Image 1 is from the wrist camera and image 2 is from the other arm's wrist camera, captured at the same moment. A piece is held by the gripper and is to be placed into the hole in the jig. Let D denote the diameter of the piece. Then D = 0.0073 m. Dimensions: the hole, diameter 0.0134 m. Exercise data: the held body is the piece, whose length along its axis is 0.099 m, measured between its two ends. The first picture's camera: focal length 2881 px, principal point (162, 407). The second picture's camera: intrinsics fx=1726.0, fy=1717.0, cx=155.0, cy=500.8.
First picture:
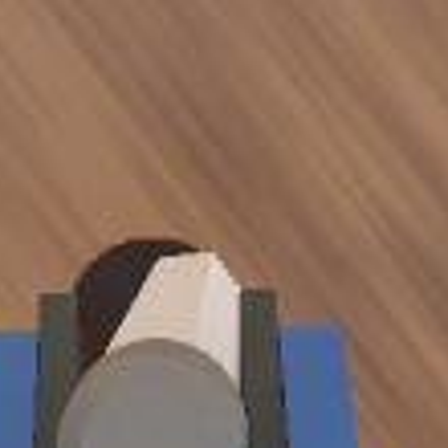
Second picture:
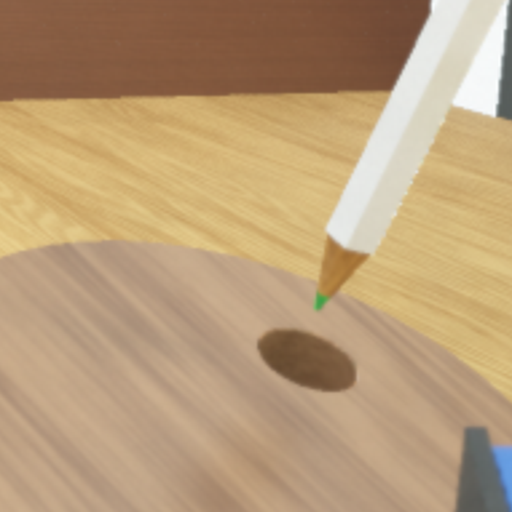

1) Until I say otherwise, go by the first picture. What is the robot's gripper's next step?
Tilt the piece's rear end 3° to the right and 3° toward the bottom of the picture, pivoting on its leading end. Shift the piece 0.0027 m to the left and 0.0037 m toward the bottom of the picture. Then push it straight in.
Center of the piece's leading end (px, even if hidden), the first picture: (193, 290)
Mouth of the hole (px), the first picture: (153, 325)
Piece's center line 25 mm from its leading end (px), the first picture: (187, 315)
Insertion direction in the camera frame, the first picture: [-0.03, -0.15, 0.99]
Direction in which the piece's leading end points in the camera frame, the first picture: [0.03, -0.10, 0.99]
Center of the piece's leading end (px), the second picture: (316, 309)
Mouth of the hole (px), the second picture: (308, 359)
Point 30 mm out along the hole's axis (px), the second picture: (393, 155)
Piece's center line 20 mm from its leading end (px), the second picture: (383, 175)
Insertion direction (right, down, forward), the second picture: [-0.28, 0.75, 0.59]
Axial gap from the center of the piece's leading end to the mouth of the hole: 0.0095 m
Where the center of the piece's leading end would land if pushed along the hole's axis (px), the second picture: (291, 370)
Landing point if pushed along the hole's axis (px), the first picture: (188, 277)
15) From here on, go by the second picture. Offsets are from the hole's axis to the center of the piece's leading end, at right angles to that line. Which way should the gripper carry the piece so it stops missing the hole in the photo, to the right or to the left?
It should carry it to the right.
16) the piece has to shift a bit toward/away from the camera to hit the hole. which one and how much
away, 4.3 mm
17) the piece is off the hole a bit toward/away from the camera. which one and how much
toward, 4.3 mm
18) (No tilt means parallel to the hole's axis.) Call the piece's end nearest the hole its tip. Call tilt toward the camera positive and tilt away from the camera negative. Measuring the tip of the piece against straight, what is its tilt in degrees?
-2°
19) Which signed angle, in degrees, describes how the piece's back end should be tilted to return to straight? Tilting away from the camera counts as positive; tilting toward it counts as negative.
+2°
